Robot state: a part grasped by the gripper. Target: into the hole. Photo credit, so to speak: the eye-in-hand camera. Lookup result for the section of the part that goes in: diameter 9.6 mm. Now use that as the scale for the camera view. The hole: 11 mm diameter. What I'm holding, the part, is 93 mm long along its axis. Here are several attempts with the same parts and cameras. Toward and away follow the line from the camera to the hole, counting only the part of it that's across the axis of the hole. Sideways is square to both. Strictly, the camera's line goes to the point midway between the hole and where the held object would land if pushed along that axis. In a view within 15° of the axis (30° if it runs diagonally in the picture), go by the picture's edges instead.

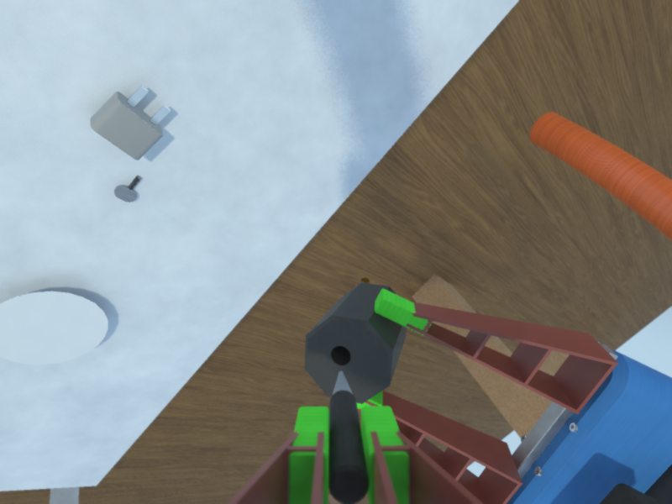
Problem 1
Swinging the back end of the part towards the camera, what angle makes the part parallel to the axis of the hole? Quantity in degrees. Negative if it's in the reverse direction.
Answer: -18
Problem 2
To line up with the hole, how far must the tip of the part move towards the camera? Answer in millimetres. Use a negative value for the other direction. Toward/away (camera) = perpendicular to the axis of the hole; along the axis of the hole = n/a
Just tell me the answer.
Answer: -3.1
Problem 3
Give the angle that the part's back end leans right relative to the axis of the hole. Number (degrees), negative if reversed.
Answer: 10
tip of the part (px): [340, 373]
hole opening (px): [340, 355]
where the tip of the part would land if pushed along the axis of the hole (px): [350, 356]

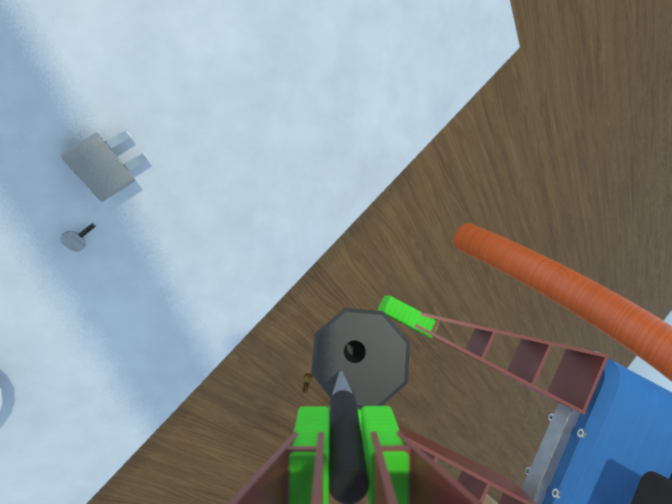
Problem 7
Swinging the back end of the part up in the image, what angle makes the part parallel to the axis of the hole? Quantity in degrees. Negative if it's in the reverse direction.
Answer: 10
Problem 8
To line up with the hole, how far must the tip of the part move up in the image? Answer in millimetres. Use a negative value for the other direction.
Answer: 9.7
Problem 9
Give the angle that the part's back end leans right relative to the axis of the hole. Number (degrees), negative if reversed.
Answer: 5
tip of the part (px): [340, 373]
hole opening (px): [354, 351]
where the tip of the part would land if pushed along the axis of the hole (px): [341, 372]

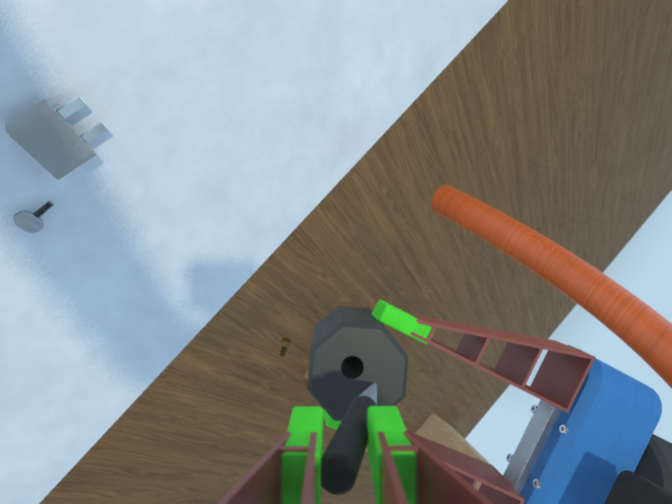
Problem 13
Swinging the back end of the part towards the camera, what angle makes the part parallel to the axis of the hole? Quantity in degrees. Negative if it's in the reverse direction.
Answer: -6
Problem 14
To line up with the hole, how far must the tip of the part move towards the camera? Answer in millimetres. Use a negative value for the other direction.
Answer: 10.7
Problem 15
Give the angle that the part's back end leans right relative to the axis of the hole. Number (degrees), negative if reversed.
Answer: -11
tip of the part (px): [374, 384]
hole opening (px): [352, 367]
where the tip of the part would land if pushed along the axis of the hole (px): [374, 384]

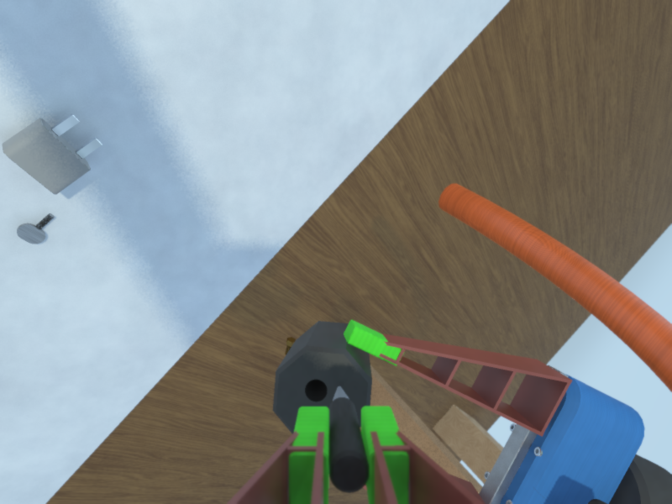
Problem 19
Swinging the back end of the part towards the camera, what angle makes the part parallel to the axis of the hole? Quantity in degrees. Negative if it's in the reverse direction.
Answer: -7
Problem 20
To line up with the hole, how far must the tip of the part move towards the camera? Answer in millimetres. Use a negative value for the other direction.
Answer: -4.2
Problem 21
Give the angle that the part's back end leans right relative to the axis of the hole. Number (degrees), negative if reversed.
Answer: 3
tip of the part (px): [339, 388]
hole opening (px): [316, 390]
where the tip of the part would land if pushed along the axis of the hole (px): [339, 386]

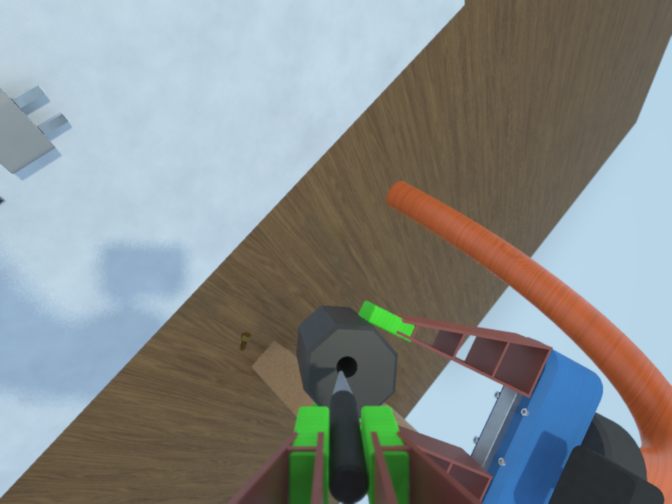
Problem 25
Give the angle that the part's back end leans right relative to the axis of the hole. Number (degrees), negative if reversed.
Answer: -7
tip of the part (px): [340, 373]
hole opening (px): [346, 367]
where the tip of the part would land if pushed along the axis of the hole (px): [338, 367]

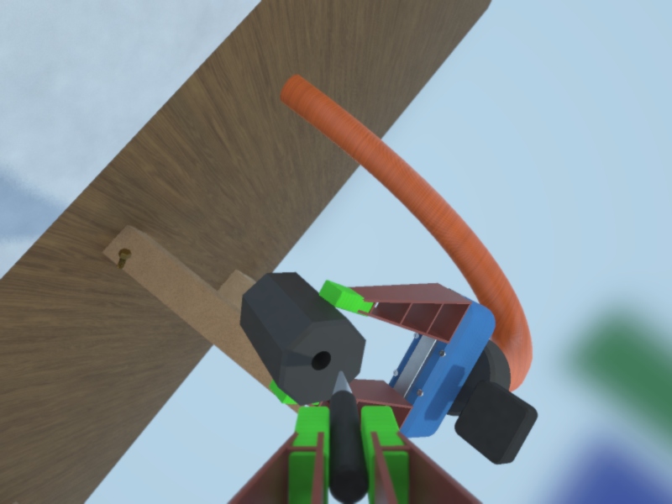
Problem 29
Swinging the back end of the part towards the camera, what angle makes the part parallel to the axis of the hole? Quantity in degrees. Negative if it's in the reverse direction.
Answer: -32
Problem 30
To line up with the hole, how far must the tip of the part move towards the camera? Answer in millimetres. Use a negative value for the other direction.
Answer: 3.4
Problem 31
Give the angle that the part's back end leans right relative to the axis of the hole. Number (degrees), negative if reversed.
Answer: -11
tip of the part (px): [340, 373]
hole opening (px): [321, 360]
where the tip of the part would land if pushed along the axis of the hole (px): [329, 359]

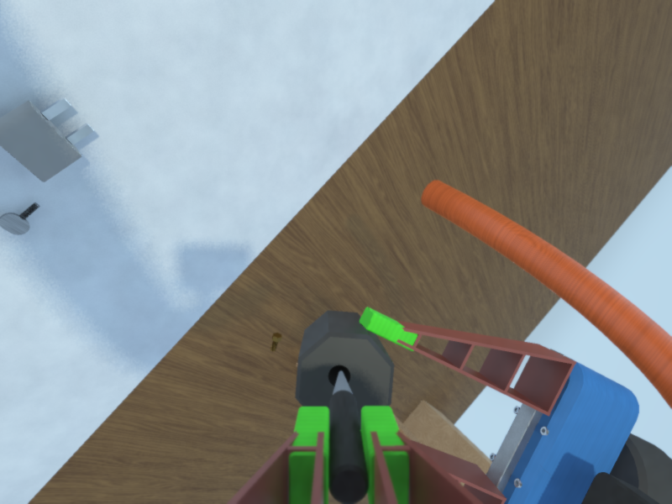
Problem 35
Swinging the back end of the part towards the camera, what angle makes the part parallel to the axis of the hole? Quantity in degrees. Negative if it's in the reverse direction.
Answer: 0
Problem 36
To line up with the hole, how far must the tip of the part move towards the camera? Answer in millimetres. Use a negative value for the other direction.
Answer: -2.3
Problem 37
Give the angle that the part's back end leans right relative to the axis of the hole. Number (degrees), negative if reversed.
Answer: -1
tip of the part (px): [340, 373]
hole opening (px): [339, 376]
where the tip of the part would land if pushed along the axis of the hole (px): [340, 371]

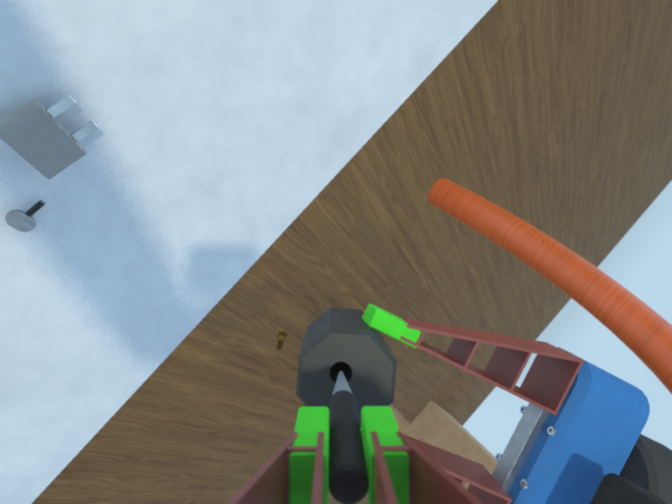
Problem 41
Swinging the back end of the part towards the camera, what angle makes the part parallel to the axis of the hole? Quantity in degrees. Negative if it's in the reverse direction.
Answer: 0
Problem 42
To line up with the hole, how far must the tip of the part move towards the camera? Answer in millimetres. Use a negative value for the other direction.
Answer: 0.0
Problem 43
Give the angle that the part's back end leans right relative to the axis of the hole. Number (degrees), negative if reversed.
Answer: 0
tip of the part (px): [340, 373]
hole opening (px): [340, 372]
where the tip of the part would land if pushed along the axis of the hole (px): [340, 372]
